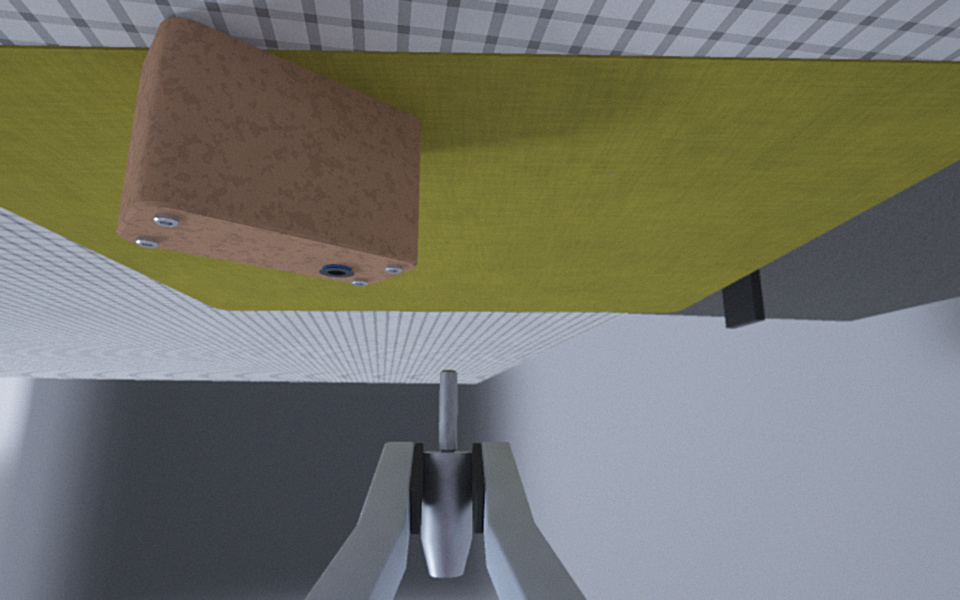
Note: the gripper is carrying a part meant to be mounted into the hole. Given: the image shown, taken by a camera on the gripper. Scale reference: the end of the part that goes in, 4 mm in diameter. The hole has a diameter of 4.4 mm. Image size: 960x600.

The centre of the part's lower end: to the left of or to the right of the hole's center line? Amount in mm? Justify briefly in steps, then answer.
Tip at (448, 370), hole at (336, 272)
Gap along the axis ≈ 23.3 mm
Pushed straight in, it lands at (450, 271)
Its miss has a component of 113.0 px to the right
Scale that way ≈ 4.26 px/mm
Offset = 113.0 / 4.26 = 26.5 mm
So: right, 26.5 mm
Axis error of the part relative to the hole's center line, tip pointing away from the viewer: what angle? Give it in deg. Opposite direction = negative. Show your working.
If it were straight, the part would be seen about 84° from end-on
It's seen about 84° from end-on
Its rear end leans 84 - 84 = 0°
So: 0
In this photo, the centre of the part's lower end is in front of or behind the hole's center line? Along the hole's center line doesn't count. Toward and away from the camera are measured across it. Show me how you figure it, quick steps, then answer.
Tip at (448, 370), hole at (336, 272)
Gap along the axis ≈ 23.3 mm
Pushed straight in, it lands at (450, 271)
Its miss has a component of 5.7 px toward the viewer
Scale that way ≈ 1.14 px/mm
Offset = 5.7 / 1.14 = 5.0 mm
So: in front
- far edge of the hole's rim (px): (337, 275)
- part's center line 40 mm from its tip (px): (446, 559)
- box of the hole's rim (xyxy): [327, 270, 346, 275]
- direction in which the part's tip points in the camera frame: [0.00, -0.97, 0.22]
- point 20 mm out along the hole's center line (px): (331, 356)
